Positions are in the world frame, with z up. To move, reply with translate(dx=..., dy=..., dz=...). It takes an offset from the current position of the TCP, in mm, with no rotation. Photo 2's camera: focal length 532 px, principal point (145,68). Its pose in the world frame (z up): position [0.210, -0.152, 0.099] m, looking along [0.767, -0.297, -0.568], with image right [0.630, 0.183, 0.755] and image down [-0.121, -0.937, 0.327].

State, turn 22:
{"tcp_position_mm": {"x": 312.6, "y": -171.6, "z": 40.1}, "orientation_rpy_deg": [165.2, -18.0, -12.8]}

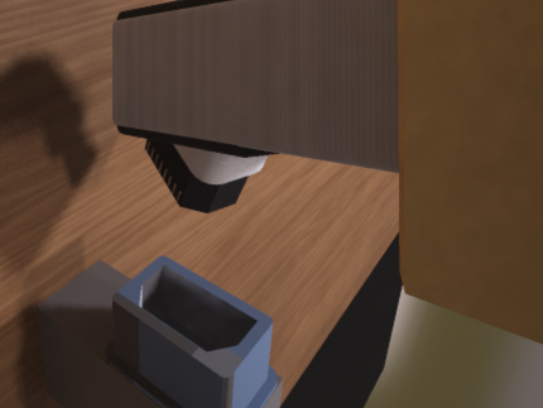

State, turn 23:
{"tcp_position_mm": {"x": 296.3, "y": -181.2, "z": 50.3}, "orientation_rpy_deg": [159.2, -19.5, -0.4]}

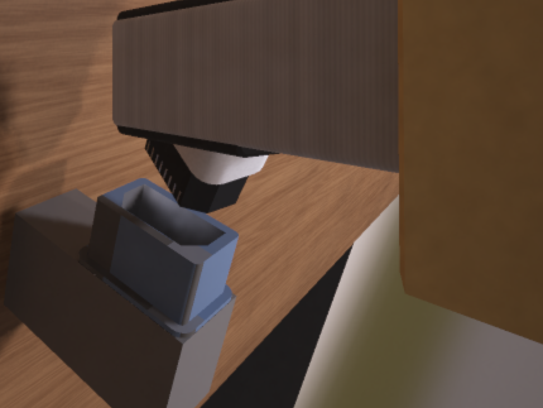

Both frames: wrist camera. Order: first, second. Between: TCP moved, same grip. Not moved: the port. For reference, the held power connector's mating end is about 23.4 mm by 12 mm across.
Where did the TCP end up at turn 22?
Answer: {"x": 312.6, "y": -171.6, "z": 40.1}
